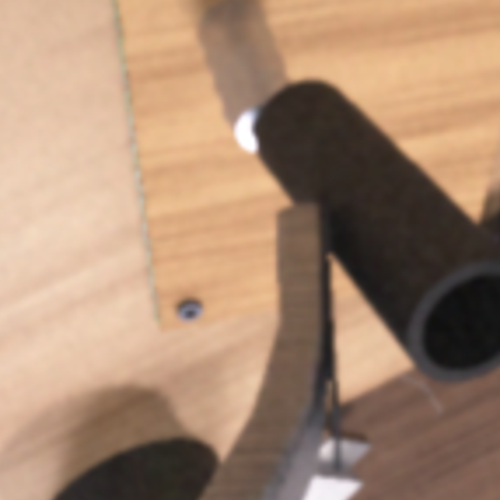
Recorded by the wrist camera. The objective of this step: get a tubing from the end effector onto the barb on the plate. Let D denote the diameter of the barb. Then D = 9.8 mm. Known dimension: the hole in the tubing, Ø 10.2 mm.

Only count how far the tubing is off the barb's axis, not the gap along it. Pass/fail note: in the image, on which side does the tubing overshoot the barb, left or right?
Right
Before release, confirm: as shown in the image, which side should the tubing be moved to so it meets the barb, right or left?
Left
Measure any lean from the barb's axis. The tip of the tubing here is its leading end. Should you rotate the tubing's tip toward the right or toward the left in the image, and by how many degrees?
Toward the right, 9°
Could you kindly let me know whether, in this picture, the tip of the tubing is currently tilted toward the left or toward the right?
The tip is tilted toward the left.
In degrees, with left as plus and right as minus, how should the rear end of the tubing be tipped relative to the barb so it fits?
+9°
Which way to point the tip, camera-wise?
Toward the camera.
